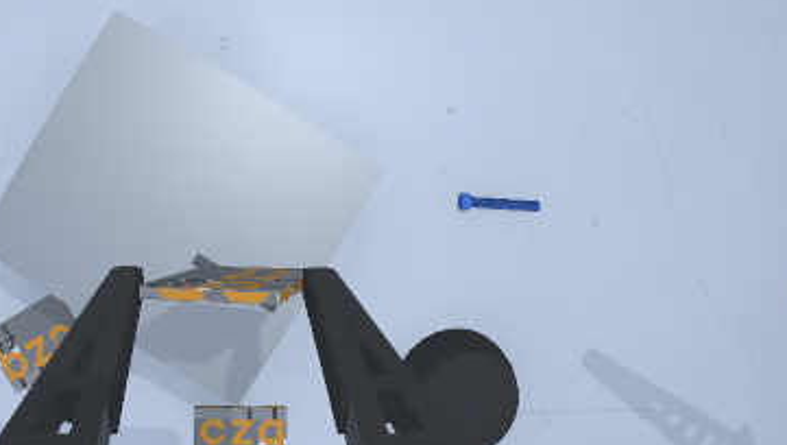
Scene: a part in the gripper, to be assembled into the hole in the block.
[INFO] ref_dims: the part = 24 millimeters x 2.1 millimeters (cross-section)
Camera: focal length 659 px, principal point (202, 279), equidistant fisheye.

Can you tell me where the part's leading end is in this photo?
(259, 272)
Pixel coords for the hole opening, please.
(235, 283)
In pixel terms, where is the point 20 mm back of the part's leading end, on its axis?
(228, 285)
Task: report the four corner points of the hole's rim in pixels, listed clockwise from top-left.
(198, 253), (279, 302), (272, 313), (191, 263)
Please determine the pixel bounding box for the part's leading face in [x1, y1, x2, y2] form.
[203, 265, 317, 279]
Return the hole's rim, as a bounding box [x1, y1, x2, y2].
[191, 253, 279, 313]
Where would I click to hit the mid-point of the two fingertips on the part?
(223, 279)
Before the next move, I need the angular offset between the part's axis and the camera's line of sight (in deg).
17
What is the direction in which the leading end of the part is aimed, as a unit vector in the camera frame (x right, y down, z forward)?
[0.35, -0.12, 0.93]
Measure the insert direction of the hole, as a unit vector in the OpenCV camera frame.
[0.02, -0.09, 1.00]
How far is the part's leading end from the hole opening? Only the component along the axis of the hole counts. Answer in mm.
Unclear from nearly end-on: about 27 to 45 mm. A look from the side would help.
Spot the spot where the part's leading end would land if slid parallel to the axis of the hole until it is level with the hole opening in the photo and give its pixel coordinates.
(249, 259)
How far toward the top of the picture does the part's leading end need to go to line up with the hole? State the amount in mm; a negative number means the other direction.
-6.2
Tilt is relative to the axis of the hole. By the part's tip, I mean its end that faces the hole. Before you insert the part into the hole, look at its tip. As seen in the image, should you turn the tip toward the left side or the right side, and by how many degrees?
The left side, 19 degrees
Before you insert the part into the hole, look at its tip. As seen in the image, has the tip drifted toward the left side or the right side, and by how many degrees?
The right side, 19 degrees
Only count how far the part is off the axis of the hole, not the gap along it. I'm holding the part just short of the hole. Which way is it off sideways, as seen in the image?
Right.
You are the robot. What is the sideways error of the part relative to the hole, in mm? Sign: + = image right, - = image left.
+3.7 mm
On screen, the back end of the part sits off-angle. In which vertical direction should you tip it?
Up
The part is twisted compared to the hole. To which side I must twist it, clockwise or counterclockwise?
Clockwise
